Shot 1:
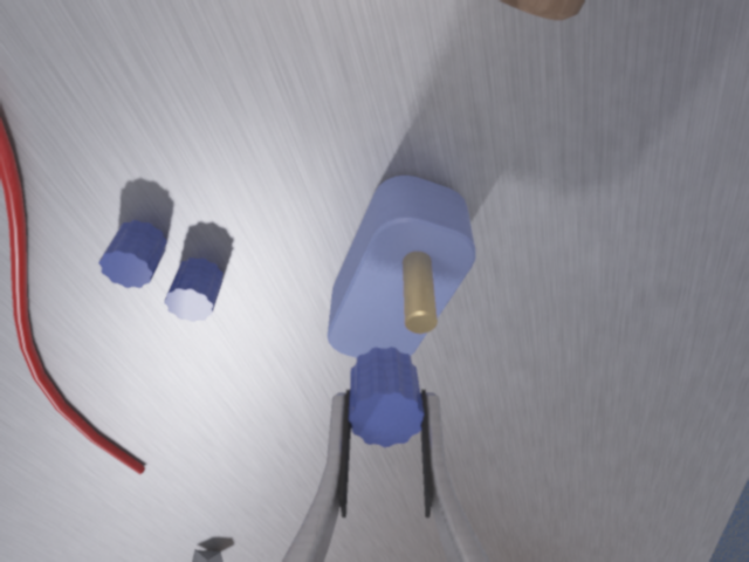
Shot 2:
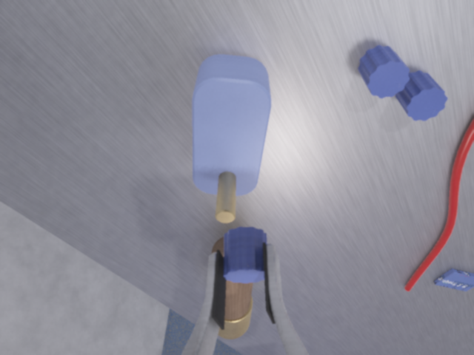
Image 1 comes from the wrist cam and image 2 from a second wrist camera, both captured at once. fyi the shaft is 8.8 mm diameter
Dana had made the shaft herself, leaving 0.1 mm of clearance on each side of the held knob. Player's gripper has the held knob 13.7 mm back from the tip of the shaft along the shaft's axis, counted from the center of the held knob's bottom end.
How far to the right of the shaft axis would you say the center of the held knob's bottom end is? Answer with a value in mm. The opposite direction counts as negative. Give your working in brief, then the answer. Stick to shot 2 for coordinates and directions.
Leading end at (245, 235), shaft at (225, 217)
Gap along the axis ≈ 13.7 mm
Pushed straight on, it lands at (245, 209)
Its miss has a component of 19.9 px to the right
Scale that way ≈ 2.32 px/mm
Offset = 19.9 / 2.32 = 8.6 mm
So: 8.6
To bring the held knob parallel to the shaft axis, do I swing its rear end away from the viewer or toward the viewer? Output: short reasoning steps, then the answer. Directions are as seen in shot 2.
If it were straight, the held knob would be seen about 53° from end-on
It's seen about 67° from end-on
Its rear end leans 67 - 53 = 14° away from the viewer, so its leading end points toward the viewer
So: Toward
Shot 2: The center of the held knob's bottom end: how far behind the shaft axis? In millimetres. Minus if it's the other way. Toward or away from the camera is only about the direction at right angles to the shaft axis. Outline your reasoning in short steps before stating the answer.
Shot 2: leading end at (245, 235), shaft at (225, 217)
Shot 1: leading end at (383, 373), shaft at (421, 324)
Let g be the gap along the axis, d the offset away from shot 2's camera, and s the offset to the right in shot 2
s ≈ 8.6 mm
In shot 2 it looks 6.6 mm out along the axis: 0.77 g + 0.64 d - 0.02 s = 6.6
In shot 1 it looks 11.5 mm out along the axis: 0.74 g - 0.62 d - 0.26 s = 11.5
Solving: g = 13.7 mm, d = -5.9 mm
So: -5.9
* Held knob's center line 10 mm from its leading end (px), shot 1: (385, 401)
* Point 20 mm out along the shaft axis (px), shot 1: (425, 387)
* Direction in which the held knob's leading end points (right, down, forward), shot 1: [-0.04, -0.50, 0.87]
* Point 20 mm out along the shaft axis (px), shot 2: (223, 256)
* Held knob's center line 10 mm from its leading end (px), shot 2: (245, 260)
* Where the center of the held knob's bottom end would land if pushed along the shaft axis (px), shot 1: (383, 331)
